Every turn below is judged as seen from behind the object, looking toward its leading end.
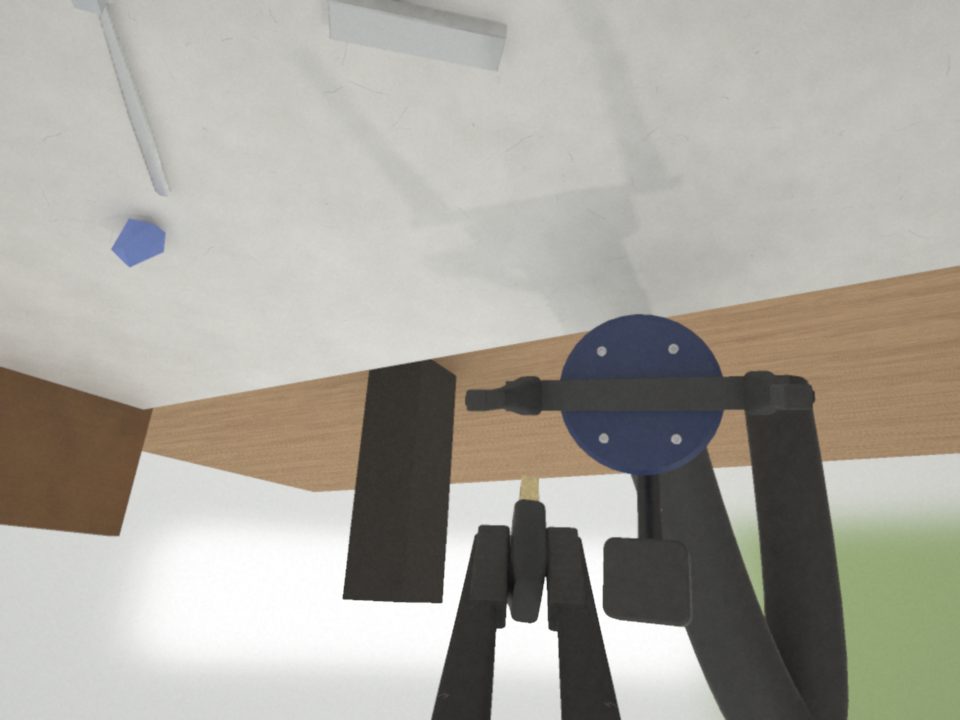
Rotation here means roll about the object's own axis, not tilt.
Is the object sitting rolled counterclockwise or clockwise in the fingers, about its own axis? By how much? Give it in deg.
clockwise, 6.1°

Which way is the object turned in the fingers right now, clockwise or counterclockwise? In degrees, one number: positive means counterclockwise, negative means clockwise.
-6.1
